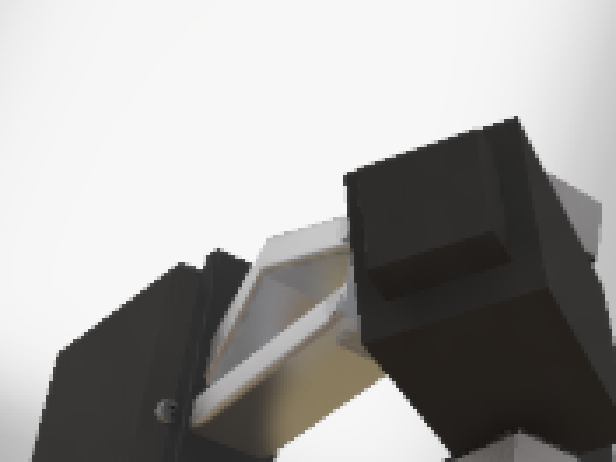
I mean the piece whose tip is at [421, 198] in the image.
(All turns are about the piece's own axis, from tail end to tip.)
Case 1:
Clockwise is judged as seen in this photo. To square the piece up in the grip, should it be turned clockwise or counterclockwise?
clockwise
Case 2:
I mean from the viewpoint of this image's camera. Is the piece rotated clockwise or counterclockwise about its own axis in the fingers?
counterclockwise
